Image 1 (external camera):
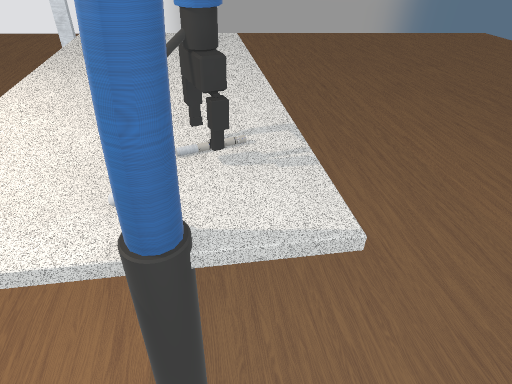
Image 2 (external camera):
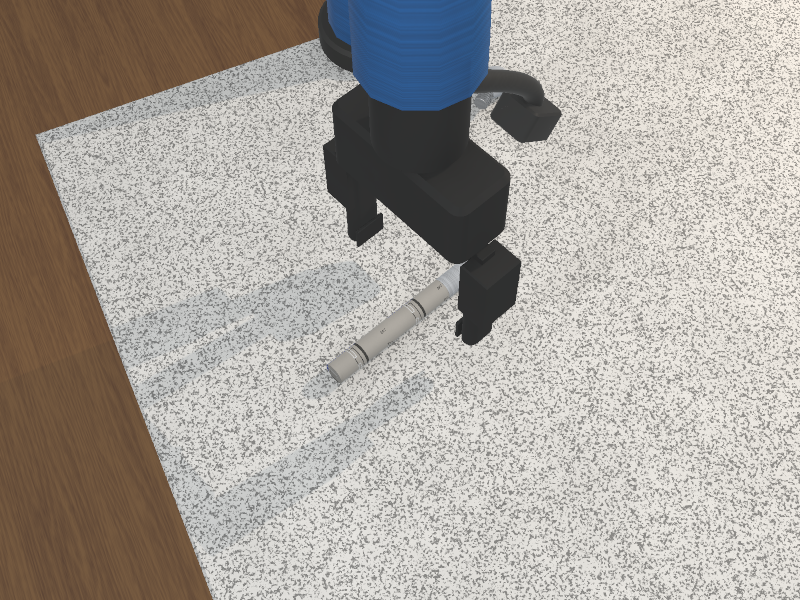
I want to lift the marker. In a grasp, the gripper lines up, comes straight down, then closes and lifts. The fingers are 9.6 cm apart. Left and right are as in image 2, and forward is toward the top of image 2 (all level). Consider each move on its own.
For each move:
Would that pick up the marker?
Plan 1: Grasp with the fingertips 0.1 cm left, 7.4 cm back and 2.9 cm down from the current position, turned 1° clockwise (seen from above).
No.
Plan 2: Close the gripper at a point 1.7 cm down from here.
No.
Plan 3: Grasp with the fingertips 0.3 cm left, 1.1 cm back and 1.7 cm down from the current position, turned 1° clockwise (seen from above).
No.
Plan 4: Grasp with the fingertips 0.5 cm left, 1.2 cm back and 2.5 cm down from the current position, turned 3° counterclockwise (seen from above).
Yes.
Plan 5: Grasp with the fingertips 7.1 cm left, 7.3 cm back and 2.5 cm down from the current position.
No.
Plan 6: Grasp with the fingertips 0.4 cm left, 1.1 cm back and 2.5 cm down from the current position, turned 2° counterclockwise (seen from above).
Yes.
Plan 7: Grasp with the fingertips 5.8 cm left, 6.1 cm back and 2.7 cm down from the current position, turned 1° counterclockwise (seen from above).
Yes.
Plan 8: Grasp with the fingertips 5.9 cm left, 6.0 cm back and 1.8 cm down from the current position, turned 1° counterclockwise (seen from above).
No.
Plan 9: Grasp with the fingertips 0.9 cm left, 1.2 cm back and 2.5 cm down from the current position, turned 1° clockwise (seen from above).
Yes.
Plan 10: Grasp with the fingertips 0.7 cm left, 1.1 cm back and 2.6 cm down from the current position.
Yes.
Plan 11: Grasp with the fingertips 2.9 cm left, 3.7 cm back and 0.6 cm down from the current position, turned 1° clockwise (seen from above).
No.
